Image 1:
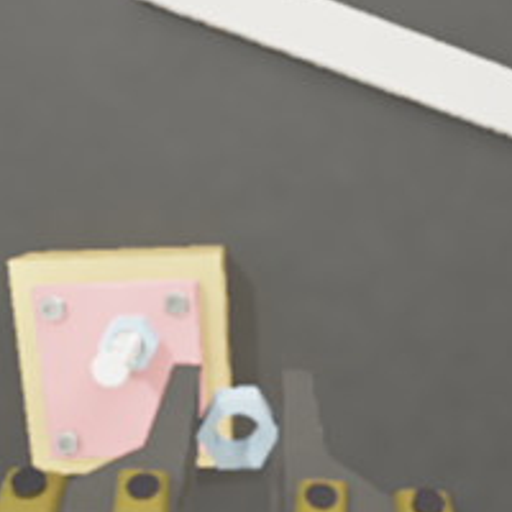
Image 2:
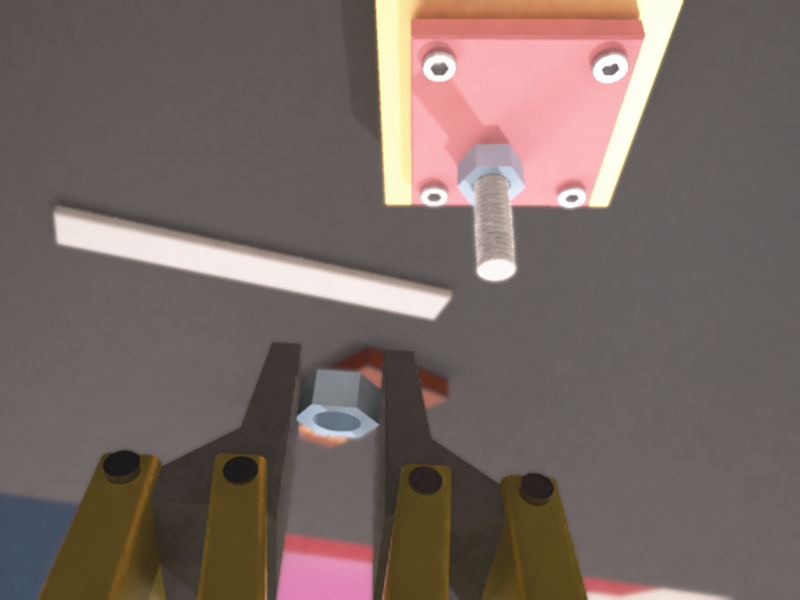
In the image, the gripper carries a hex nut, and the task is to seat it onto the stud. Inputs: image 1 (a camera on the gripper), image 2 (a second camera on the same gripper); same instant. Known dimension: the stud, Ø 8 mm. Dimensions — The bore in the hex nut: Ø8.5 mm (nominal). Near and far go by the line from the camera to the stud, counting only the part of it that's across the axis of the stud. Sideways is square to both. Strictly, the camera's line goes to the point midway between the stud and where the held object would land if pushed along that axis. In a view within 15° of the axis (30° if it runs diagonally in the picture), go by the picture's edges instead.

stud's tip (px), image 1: [109, 370]
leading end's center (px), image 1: [237, 420]
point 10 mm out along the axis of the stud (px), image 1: [99, 383]
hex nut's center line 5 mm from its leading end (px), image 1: [237, 430]
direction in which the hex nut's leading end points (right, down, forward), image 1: [-0.11, -0.24, 0.96]
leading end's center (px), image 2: [341, 386]
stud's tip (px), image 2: [496, 270]
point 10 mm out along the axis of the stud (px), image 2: [498, 313]
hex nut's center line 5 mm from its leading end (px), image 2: [338, 412]
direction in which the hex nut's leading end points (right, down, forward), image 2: [0.08, -0.83, 0.55]
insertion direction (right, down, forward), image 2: [0.02, -0.85, 0.53]
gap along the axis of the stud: 2.74 cm
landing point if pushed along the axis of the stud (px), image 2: [350, 260]
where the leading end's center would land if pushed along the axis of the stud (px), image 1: [240, 377]
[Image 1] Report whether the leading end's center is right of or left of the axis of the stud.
right
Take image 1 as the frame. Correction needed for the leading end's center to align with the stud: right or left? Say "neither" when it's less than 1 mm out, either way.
left
